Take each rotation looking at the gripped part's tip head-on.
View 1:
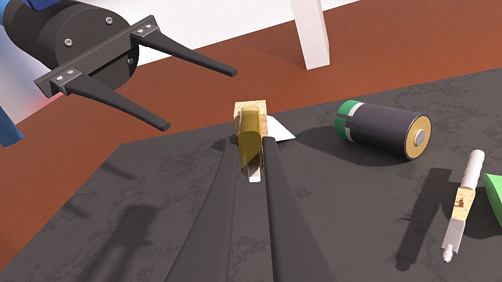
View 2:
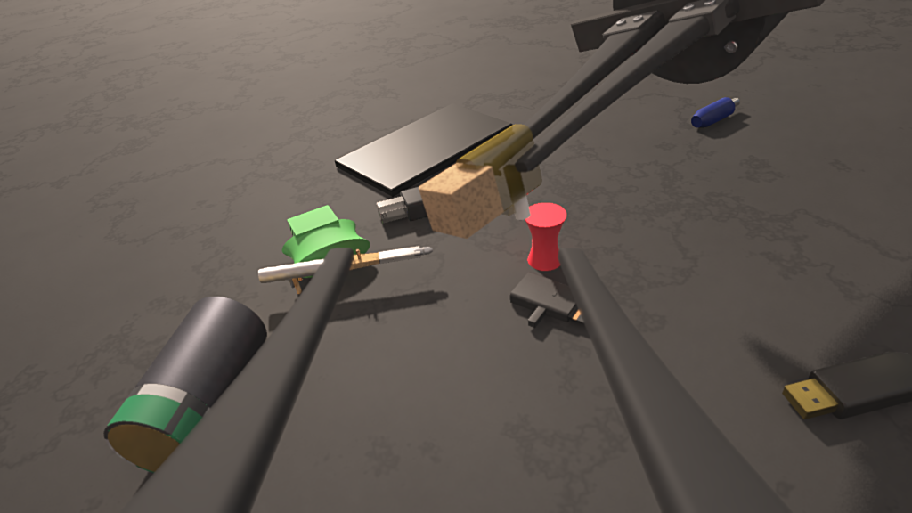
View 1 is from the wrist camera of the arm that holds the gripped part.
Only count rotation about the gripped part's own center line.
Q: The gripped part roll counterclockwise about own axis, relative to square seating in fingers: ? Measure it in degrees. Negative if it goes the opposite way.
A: -5
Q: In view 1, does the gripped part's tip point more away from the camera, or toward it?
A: away
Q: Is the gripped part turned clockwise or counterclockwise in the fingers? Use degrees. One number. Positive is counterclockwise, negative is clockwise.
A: -5
